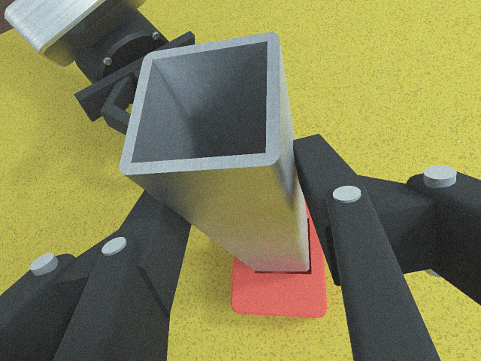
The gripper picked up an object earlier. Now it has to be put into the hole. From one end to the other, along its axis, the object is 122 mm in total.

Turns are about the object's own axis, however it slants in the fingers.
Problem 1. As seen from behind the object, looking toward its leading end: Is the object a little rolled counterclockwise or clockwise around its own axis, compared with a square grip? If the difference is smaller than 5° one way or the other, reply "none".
clockwise
